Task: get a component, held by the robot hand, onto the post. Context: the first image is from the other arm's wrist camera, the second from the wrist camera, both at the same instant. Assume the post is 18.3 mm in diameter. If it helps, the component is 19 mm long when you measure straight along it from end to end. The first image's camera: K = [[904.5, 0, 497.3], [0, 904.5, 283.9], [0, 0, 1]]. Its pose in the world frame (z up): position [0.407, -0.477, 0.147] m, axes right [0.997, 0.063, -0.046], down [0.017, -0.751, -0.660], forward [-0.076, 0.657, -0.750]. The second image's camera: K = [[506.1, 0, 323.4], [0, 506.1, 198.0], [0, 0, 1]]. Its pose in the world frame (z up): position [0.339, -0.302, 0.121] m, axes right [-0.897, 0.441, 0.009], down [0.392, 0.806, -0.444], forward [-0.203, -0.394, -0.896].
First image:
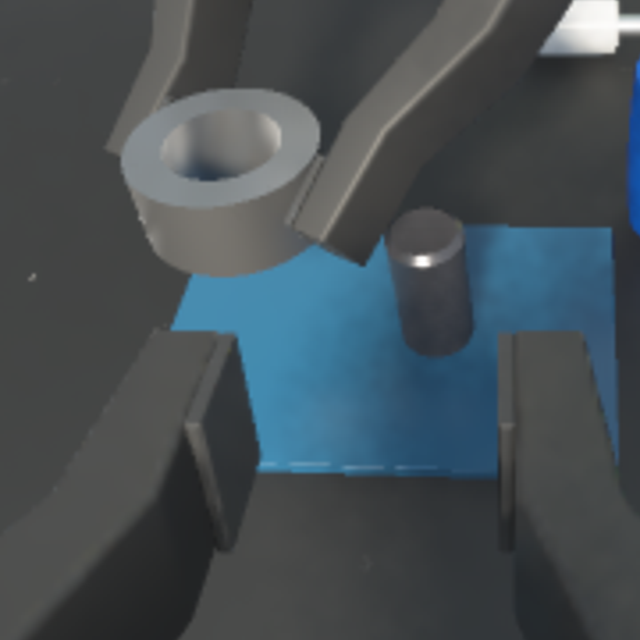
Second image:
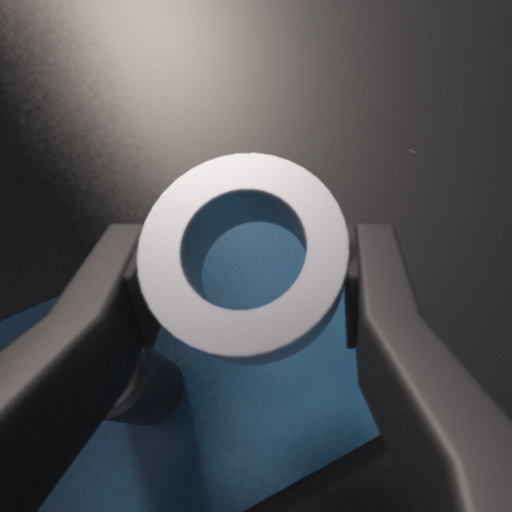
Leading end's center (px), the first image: (241, 213)
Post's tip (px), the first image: (423, 231)
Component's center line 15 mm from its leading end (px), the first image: (226, 158)
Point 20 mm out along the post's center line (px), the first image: (412, 163)
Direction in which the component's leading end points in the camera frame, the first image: [0.01, 0.69, 0.72]
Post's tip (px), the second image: (104, 373)
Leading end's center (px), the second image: (255, 272)
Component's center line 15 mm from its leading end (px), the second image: (246, 252)
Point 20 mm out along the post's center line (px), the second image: (62, 358)
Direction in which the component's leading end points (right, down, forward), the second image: [0.00, 0.39, 0.92]
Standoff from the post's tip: 8.7 mm
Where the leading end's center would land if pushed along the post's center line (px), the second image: (260, 283)
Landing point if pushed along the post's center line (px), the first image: (251, 241)

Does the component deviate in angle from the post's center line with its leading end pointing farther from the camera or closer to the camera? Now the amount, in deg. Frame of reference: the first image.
Closer, 2°

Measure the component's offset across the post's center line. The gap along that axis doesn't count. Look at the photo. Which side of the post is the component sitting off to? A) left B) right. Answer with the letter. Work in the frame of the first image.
A

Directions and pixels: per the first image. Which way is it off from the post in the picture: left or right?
Left

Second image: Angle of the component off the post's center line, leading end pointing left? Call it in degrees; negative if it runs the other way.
-1

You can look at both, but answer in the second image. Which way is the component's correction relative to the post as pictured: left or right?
Left
